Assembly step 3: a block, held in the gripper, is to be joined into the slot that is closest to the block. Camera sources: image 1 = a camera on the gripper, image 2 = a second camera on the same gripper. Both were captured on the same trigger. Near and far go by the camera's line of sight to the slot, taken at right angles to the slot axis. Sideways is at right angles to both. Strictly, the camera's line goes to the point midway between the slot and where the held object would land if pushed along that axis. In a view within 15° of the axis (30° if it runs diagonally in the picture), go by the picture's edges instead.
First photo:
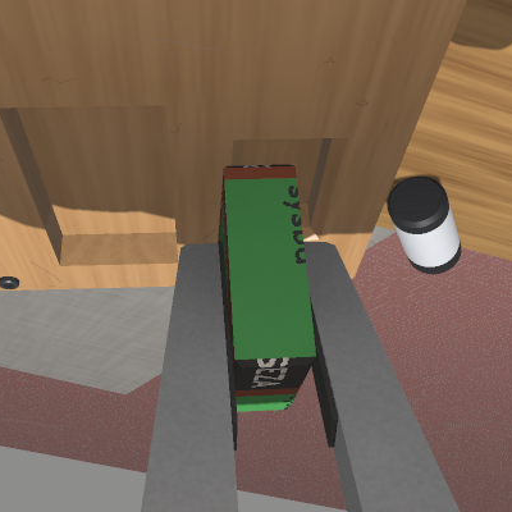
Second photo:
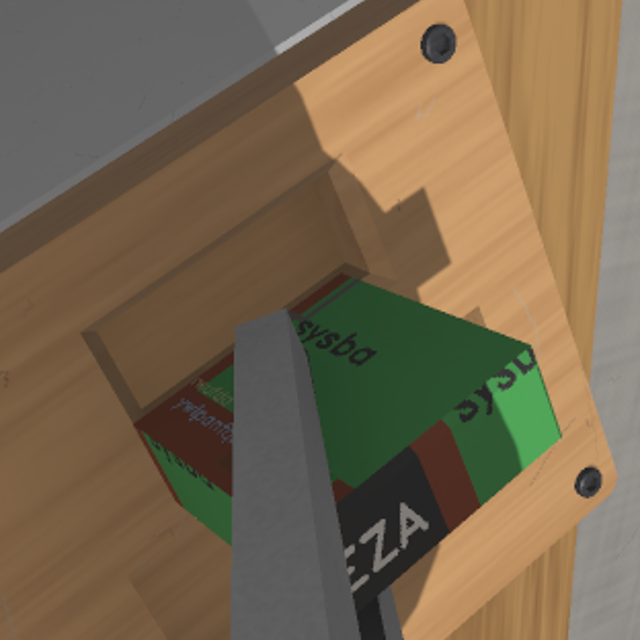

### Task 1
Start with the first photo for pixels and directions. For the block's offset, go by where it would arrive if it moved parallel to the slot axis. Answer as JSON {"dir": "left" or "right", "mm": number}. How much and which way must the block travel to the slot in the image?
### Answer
{"dir": "right", "mm": 5.2}

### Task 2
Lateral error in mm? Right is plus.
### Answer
-5.2 mm

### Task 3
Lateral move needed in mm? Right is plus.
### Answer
5.2 mm

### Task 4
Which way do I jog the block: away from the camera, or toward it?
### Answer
away

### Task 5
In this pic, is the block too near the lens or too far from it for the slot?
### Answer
Too near

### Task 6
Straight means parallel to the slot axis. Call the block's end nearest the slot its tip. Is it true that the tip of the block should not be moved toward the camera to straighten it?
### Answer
Yes

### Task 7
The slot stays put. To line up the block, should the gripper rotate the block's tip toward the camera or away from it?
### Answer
Rotate the tip 2° away from the camera.
